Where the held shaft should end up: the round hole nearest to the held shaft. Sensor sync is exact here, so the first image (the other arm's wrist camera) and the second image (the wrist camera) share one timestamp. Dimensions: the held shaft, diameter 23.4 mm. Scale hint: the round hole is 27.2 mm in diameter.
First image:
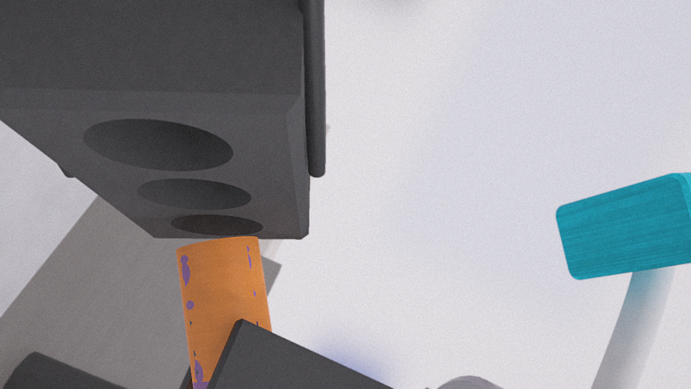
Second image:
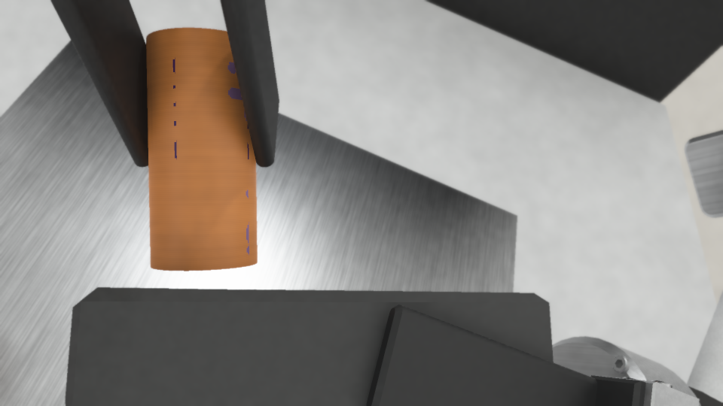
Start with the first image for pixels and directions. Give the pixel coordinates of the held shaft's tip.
[217, 244]

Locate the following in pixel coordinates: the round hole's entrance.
[217, 225]

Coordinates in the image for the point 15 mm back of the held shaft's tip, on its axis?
[225, 296]

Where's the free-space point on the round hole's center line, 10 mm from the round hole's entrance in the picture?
[215, 258]

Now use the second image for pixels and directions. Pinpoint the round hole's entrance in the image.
[182, 293]

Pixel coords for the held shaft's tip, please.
[205, 264]

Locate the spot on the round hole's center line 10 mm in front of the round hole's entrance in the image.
[184, 249]

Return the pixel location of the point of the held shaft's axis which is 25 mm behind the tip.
[203, 154]

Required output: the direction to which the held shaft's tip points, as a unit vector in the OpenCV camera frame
[0.01, 1.00, 0.02]

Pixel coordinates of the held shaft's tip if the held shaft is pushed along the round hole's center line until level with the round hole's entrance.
[204, 293]

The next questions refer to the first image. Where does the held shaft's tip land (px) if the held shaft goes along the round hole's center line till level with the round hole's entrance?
[219, 222]

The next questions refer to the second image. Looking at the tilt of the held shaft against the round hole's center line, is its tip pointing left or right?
Right

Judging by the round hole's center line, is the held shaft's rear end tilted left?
Yes

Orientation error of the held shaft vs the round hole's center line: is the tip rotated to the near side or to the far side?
Far side

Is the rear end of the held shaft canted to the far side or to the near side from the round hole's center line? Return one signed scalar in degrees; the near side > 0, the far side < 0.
11.4

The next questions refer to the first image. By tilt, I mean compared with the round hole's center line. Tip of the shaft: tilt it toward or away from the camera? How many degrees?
Away, 3.7°
